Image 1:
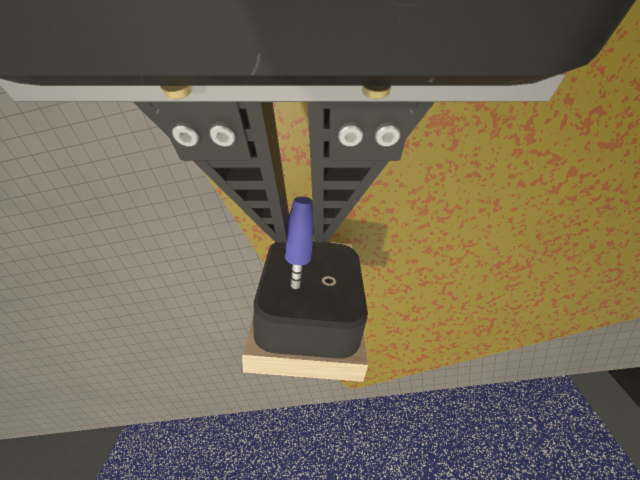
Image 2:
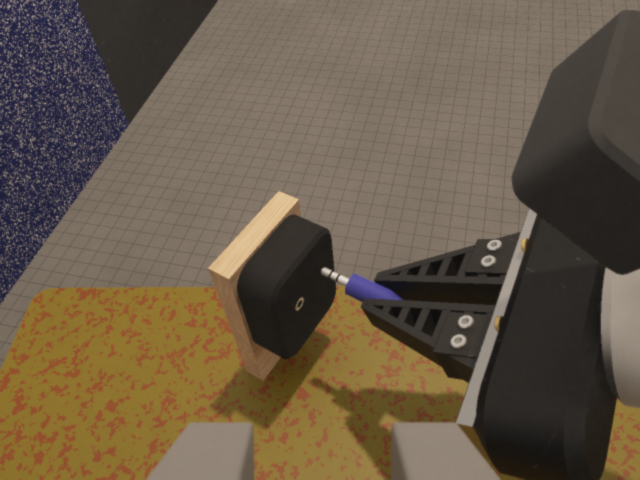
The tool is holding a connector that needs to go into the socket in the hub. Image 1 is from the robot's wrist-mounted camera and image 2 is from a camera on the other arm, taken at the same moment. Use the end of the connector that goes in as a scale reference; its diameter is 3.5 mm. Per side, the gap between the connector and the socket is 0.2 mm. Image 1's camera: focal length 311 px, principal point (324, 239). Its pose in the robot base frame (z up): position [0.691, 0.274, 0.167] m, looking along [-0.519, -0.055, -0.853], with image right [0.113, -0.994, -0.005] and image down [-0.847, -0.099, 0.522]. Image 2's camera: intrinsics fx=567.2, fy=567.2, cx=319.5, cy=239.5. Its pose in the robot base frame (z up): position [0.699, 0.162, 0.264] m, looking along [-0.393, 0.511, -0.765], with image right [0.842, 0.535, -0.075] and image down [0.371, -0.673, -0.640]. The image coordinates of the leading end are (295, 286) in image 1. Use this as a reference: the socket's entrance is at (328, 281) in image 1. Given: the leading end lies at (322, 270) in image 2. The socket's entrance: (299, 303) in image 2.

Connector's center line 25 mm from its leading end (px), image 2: (373, 294)

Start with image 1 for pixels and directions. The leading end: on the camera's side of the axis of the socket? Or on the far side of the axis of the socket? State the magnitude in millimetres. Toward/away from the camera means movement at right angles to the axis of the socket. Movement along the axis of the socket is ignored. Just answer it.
Camera's side, 10.7 mm

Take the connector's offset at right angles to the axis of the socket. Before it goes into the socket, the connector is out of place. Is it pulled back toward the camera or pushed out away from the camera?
Pulled back
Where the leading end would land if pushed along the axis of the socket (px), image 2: (315, 267)

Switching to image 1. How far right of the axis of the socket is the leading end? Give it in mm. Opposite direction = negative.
-13.3

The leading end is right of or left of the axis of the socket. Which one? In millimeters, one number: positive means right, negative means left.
-13.3
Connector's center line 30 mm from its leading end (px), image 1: (301, 219)
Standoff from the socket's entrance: 3.5 mm
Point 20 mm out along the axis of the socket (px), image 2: (339, 324)
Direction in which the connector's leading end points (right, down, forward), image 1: [-0.12, 0.85, 0.52]
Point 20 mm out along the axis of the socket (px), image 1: (335, 241)
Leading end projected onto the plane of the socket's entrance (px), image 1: (294, 293)

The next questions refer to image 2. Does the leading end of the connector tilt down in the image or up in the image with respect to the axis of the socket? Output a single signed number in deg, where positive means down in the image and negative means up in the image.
0.0
